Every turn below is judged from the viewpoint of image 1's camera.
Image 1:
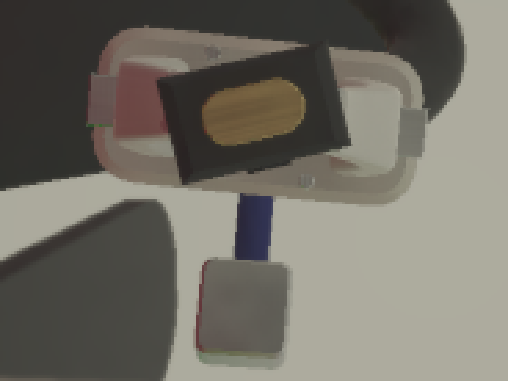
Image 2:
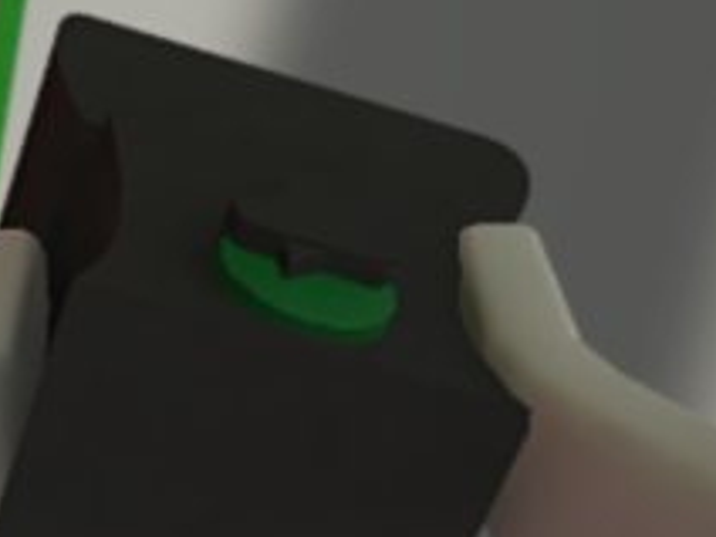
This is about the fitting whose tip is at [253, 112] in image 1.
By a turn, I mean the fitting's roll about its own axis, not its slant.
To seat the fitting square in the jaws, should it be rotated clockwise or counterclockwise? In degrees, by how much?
19.0° clockwise
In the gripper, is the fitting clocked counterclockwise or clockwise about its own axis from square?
counterclockwise
